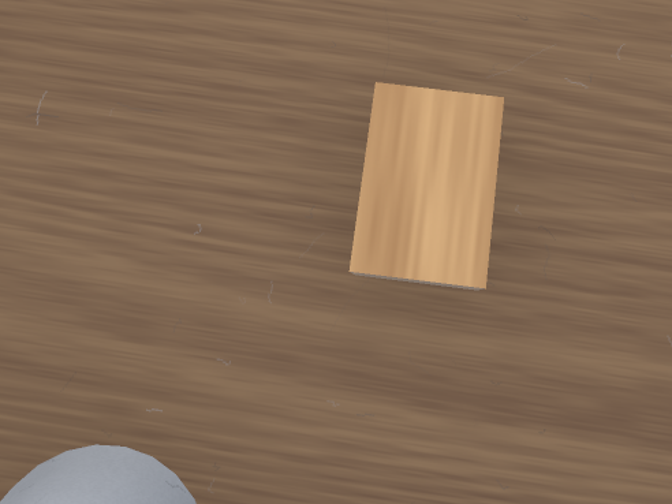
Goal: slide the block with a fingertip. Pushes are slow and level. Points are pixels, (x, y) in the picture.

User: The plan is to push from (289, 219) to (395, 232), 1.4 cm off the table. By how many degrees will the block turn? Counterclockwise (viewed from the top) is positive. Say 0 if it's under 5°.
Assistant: 31
